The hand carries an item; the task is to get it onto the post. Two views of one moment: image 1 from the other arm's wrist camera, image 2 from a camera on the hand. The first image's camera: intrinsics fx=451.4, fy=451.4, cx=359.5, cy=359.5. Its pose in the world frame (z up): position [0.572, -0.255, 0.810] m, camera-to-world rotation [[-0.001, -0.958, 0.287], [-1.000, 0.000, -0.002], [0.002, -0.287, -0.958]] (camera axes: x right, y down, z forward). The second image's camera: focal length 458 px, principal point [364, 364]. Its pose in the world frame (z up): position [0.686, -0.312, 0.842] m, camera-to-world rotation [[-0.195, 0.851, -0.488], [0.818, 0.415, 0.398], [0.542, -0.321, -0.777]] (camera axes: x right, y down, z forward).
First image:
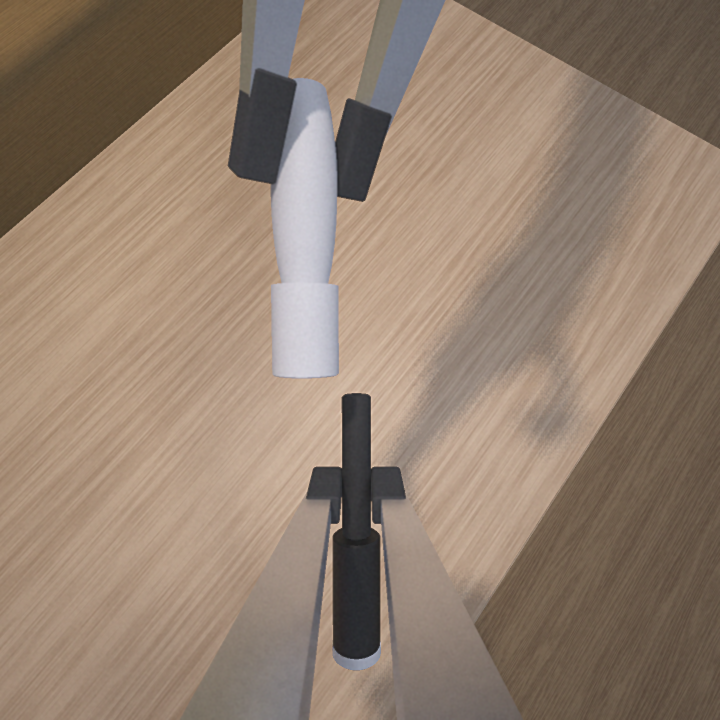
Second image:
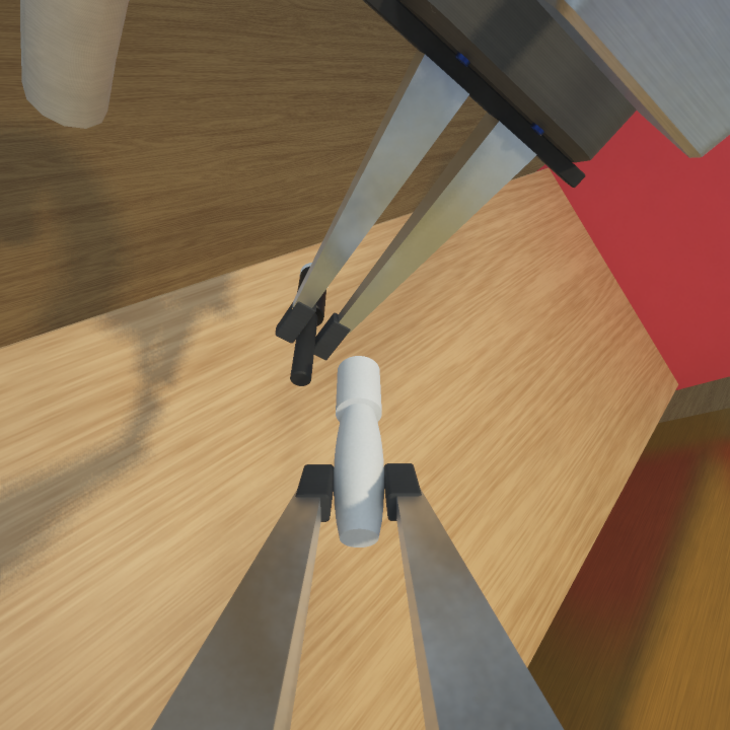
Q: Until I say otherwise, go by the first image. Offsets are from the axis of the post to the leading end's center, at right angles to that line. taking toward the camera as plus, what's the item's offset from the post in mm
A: +25 mm

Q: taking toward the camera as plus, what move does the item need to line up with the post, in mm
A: -25 mm
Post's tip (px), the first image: [356, 394]
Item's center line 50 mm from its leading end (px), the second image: [358, 481]
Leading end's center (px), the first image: [305, 374]
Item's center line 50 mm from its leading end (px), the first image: [304, 170]
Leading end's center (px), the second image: [358, 371]
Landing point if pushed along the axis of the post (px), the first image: [306, 410]
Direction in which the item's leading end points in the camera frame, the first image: [0.00, 1.00, 0.08]
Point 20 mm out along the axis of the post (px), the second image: [296, 415]
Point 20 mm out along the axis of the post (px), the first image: [356, 330]
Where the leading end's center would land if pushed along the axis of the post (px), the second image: [358, 355]
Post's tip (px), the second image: [300, 379]
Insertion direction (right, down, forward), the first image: [0.00, 1.00, 0.08]
